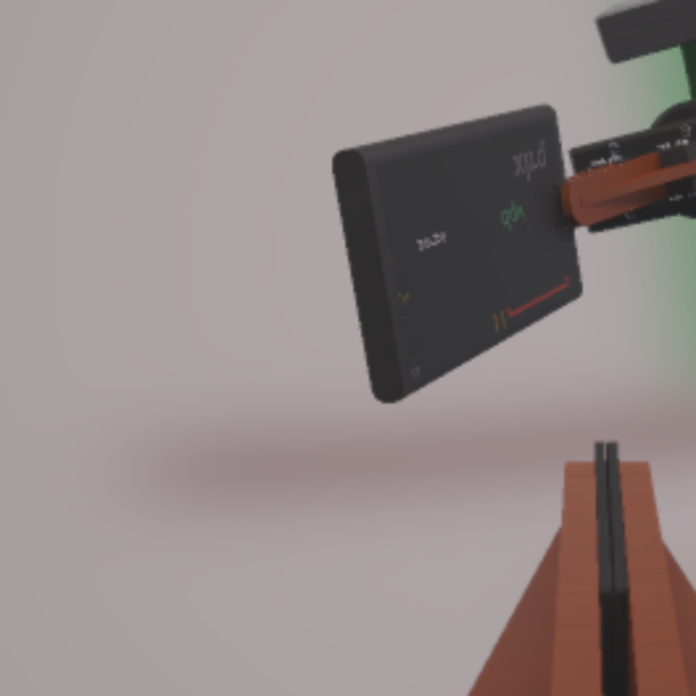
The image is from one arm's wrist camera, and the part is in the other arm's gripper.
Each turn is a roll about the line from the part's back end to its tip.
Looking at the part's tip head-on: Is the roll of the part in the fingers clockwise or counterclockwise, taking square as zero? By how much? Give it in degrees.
clockwise, 7°

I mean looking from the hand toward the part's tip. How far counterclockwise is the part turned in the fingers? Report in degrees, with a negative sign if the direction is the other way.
7

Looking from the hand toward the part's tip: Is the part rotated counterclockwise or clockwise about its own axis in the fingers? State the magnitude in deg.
counterclockwise, 7°
